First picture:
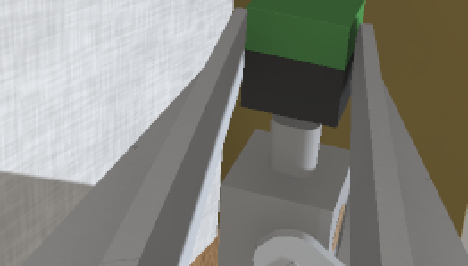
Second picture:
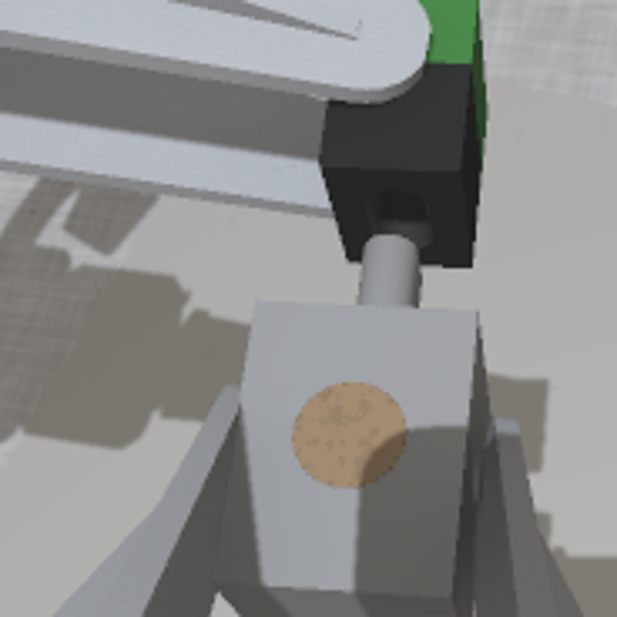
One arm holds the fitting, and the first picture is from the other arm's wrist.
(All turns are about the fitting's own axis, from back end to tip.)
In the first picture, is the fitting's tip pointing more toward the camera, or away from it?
toward
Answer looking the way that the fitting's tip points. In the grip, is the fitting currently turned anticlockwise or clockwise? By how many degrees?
10 degrees anticlockwise
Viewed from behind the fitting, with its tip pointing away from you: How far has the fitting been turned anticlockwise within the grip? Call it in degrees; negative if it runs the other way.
10
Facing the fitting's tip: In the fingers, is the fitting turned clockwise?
yes
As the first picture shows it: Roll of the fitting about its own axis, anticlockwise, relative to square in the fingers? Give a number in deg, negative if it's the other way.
-10
